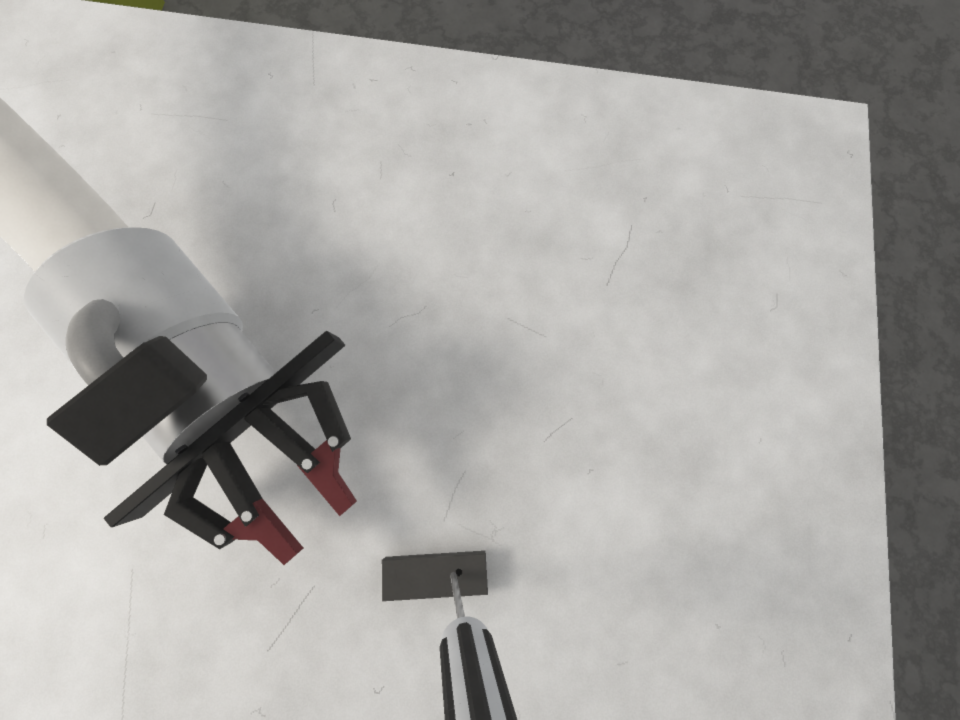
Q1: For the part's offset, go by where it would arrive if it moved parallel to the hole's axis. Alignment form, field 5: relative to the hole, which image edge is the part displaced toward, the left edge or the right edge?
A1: Left edge
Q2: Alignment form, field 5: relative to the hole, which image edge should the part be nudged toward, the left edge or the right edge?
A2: Right edge
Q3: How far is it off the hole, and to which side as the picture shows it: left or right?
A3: 2.8 mm to the left
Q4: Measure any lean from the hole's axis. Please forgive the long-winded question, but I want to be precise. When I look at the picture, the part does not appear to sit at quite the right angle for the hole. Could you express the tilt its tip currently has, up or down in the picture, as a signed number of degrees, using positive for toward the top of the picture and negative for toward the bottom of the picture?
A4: +9°
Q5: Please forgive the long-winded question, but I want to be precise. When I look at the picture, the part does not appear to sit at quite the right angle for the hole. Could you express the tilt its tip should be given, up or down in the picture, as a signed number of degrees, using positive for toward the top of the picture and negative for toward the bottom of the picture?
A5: -9°
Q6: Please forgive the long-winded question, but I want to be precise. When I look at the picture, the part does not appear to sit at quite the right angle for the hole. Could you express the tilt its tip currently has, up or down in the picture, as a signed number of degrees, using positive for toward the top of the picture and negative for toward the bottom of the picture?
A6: +9°
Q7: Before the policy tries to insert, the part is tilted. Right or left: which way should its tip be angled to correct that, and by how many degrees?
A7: Right, 6 degrees
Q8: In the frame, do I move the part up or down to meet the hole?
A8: up
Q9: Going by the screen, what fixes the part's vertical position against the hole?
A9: Bring it higher
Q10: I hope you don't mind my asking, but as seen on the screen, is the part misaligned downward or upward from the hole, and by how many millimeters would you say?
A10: Downward, 0.9 mm
